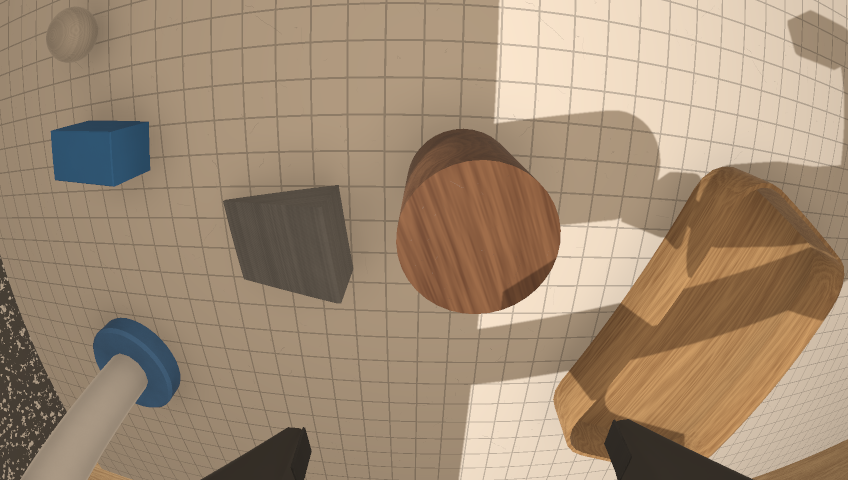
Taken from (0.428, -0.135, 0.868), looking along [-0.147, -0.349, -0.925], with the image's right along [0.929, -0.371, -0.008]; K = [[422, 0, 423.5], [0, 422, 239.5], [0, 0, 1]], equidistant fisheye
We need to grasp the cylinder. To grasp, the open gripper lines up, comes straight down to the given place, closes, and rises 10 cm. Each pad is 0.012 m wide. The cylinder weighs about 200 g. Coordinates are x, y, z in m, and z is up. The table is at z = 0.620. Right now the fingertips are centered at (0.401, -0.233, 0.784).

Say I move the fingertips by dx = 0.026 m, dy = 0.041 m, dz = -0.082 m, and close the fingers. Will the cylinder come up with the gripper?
Yes.

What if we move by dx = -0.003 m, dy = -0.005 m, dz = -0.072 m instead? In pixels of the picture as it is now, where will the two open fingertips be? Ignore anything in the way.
(345, 327) and (551, 325)

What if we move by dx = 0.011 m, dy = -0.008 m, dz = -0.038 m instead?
(365, 372) and (604, 364)

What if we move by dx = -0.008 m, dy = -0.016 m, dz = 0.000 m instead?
(314, 472) and (590, 466)

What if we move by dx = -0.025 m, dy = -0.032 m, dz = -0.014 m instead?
(307, 473) and (545, 473)

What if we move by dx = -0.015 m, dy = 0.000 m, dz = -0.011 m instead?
(280, 422) and (558, 424)

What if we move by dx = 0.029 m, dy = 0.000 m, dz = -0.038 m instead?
(400, 343) and (642, 334)
